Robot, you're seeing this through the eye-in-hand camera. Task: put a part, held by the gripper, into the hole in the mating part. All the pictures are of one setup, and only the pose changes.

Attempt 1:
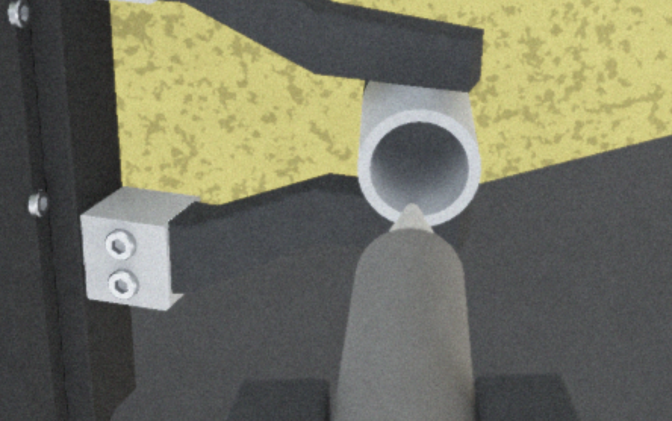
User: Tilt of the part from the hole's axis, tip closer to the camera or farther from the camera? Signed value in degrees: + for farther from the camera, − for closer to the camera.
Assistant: +6
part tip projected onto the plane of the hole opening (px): [411, 183]

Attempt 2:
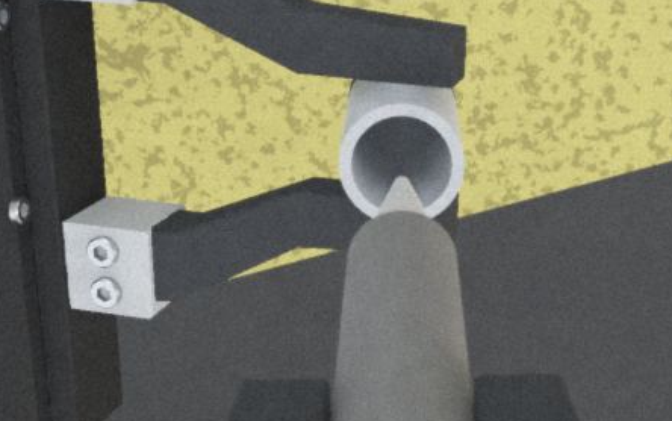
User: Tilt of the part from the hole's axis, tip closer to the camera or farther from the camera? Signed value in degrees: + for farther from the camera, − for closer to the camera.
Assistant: 0
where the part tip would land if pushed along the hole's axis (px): [401, 165]

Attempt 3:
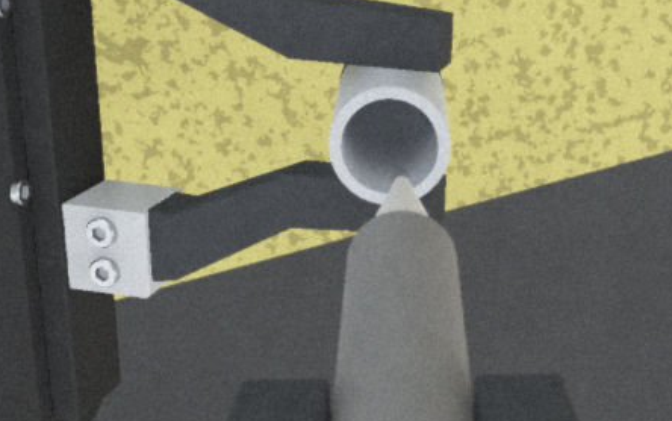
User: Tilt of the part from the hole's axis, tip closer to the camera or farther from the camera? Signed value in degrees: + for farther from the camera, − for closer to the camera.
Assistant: 0
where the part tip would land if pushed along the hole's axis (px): [401, 150]

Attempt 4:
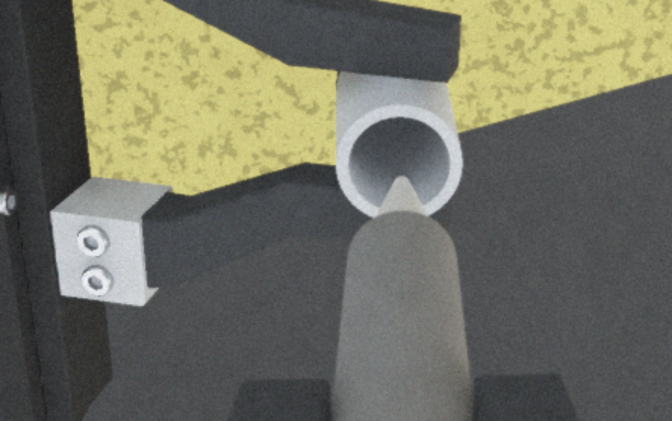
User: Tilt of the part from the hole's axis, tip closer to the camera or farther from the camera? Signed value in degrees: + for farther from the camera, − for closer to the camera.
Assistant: +6
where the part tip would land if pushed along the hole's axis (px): [399, 163]
